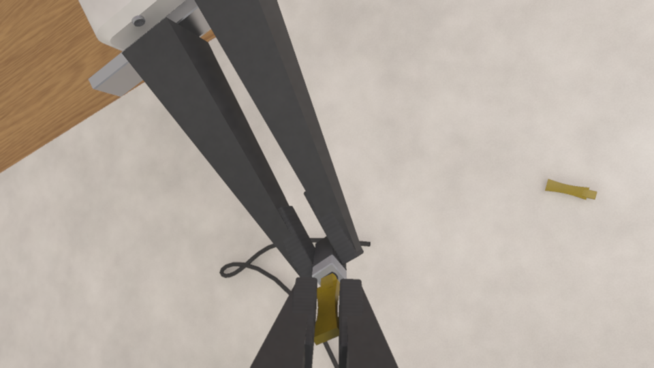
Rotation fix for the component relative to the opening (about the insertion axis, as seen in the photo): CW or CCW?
CCW
